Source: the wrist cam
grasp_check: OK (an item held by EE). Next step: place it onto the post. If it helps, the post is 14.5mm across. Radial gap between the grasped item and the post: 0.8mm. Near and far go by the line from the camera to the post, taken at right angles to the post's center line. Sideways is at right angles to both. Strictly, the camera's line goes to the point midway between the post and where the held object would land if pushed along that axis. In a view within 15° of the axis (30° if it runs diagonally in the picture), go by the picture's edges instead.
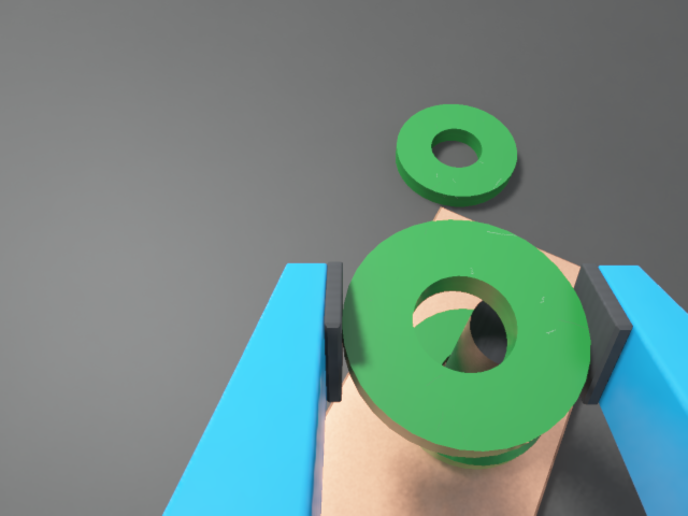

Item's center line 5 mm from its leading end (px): (464, 324)
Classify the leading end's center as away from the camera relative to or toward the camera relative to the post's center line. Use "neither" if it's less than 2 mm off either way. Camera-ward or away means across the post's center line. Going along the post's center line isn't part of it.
Toward
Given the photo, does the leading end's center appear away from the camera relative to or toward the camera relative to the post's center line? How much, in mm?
Toward, 10.8 mm
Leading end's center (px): (457, 335)
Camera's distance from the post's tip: 10.3 cm
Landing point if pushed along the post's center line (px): (448, 354)
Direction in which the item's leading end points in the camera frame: [-0.01, 0.49, 0.87]
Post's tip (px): (509, 329)
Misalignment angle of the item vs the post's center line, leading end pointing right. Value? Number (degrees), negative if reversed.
-0.6
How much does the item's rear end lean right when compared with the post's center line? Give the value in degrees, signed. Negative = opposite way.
0.6
